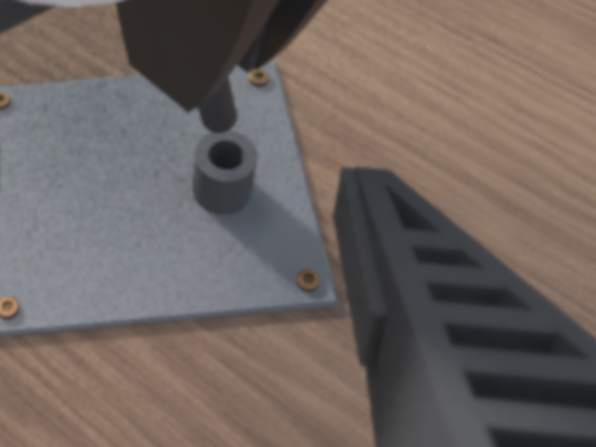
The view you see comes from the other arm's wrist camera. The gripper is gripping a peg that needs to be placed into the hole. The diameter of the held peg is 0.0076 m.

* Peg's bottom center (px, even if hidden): [219, 117]
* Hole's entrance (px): [226, 155]
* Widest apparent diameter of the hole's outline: 37 px
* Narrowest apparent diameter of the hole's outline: 29 px
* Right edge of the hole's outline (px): [244, 157]
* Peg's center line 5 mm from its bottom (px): [216, 107]
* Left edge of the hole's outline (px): [207, 152]
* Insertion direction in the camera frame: [0.05, 0.61, 0.79]
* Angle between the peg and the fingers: 25.3°
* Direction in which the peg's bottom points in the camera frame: [0.24, 0.43, 0.87]
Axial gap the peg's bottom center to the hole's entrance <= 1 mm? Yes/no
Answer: No
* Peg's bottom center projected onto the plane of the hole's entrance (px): [216, 148]
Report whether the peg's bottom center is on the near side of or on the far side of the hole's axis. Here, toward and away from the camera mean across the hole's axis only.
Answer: Far side
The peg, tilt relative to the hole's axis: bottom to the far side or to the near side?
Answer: Far side
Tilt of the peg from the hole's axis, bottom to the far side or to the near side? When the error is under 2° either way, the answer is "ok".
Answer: Far side
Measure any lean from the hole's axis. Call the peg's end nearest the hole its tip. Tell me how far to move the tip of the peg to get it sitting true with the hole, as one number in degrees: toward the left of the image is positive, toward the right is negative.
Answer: 9.1°
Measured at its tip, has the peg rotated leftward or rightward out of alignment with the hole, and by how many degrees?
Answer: Rightward, 9.1°
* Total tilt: 15.6°
